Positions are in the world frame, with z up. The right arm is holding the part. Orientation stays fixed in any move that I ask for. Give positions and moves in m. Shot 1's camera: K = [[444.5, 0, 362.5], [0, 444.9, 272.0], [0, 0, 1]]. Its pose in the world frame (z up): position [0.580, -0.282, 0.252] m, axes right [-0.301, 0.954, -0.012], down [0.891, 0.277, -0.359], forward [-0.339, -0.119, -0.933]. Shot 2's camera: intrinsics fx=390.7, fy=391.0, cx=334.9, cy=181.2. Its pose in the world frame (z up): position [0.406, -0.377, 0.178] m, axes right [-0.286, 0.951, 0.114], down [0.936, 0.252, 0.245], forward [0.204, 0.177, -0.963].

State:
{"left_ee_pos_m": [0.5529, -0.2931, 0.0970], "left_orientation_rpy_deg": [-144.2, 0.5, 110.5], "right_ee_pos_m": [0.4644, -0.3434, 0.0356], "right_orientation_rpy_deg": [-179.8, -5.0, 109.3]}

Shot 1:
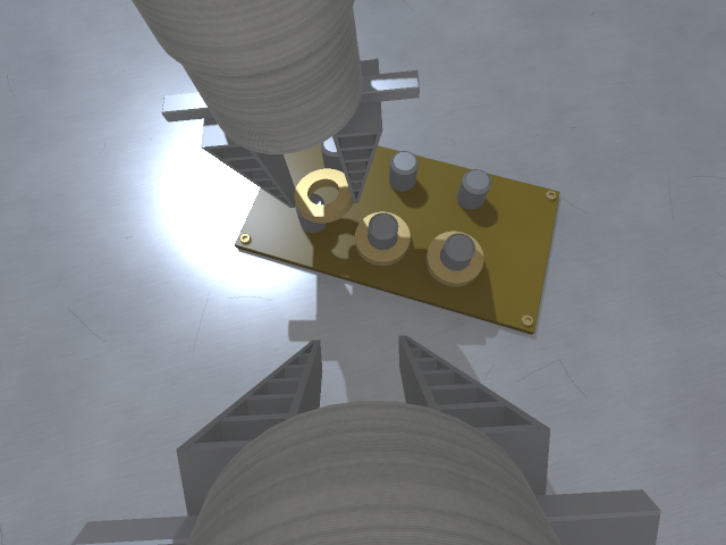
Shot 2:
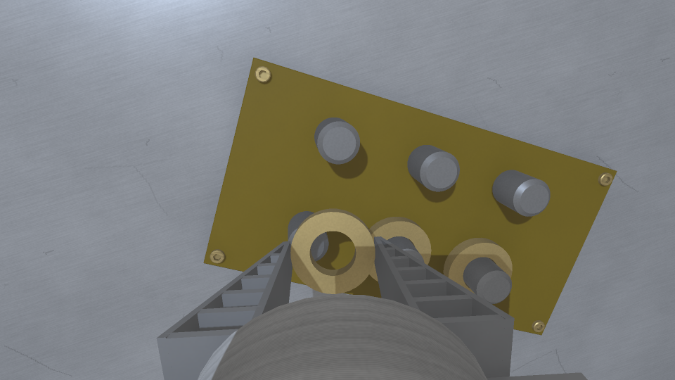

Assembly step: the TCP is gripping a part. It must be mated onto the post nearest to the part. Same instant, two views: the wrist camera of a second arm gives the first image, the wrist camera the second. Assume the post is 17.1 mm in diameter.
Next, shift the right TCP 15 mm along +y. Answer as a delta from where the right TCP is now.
[0.0000, 0.0150, 0.0000]
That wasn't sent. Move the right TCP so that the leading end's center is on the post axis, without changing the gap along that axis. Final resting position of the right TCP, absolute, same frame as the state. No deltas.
[0.4678, -0.3525, 0.0356]
